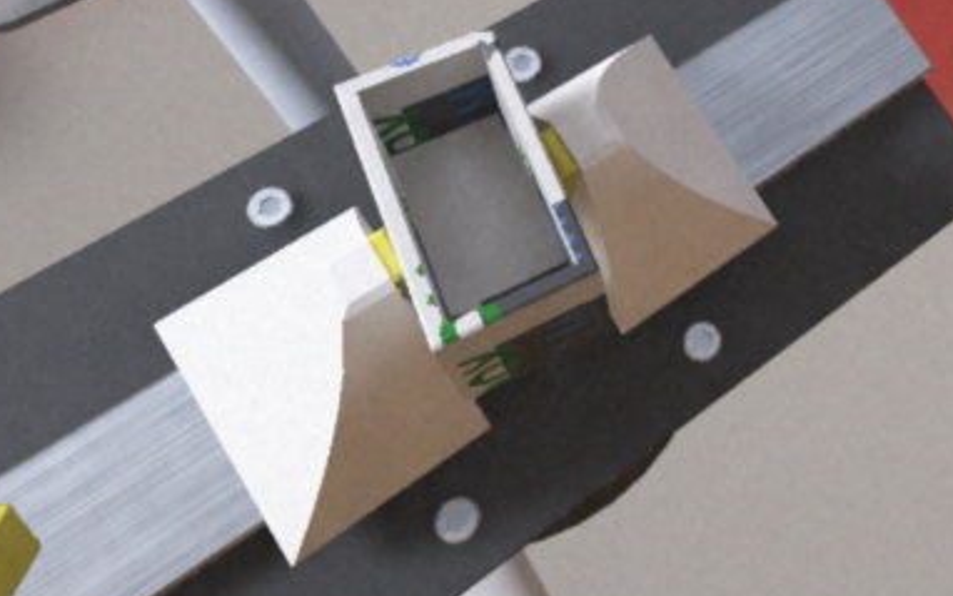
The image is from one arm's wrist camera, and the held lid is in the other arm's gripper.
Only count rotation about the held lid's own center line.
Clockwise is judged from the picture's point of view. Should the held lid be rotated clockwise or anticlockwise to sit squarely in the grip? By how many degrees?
Anticlockwise, 9°

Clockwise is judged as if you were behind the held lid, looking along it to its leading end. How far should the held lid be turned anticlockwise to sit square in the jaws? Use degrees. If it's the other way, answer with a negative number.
-9
